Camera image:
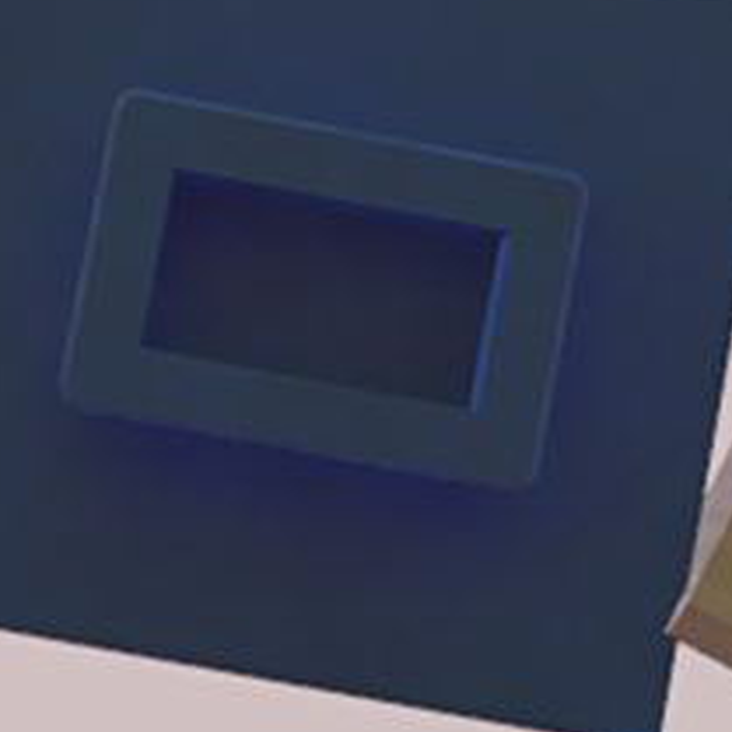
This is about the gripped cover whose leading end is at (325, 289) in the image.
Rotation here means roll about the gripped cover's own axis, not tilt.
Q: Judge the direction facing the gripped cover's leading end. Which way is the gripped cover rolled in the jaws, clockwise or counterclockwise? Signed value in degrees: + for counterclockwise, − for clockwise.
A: 17
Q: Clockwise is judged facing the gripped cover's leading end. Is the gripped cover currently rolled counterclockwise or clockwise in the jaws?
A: Counterclockwise
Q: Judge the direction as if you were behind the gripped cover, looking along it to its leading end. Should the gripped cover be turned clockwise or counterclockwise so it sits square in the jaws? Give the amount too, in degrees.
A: 17 degrees counterclockwise
